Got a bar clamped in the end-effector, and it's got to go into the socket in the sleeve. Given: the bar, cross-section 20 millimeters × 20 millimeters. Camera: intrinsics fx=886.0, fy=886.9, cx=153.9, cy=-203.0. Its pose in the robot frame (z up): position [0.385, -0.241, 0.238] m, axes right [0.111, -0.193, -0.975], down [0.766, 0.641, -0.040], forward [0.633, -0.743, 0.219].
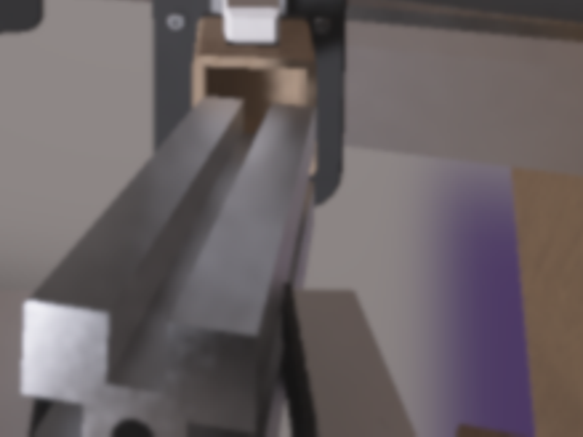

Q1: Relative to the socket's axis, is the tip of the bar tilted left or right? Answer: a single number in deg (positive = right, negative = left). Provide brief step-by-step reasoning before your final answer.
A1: Tip at [257, 159]
50 mm back along its center line: [208, 271]
If it were straight, that would be at [264, 377]
The difference has a component of 52.4 px left
At about 8.24 px/mm, that's 52.4 / 8.24 = 6.4 mm
Its back end leans asin(6.4 / 50) = 7° that way, so its tip points right
Answer: 7

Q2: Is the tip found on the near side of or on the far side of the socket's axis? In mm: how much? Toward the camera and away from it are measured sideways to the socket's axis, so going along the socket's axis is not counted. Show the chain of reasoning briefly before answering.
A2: Tip at [257, 159], socket at [254, 116]
Gap along the axis ≈ 19.8 mm
Pushed straight in, it lands at [255, 107]
Its miss has a component of 8.8 px to the near side
Scale that way ≈ 4.77 px/mm
Offset = 8.8 / 4.77 = 1.8 mm
Answer: 1.8 mm to the near side

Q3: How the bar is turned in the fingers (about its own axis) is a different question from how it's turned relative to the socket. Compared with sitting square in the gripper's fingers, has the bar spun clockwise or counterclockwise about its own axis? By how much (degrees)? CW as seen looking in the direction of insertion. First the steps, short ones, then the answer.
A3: Across its tip, its midline runs from [201, 154] to [314, 165]
Square in the fingers, that would run from [201, 156] to [314, 162]
So it's rolled about 3° clockwise
Answer: 3° clockwise

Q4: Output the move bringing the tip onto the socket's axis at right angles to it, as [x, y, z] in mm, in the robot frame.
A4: [1.5, 1.0, 0.1]

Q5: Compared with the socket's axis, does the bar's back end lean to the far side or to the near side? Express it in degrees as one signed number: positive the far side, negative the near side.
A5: -14

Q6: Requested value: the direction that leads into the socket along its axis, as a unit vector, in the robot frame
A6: [0.54, -0.83, 0.13]

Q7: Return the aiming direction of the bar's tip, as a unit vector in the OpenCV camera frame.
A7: [0.23, 0.12, 0.97]

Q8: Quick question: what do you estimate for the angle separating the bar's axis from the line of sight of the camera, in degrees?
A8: 17

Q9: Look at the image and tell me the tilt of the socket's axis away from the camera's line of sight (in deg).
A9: 27
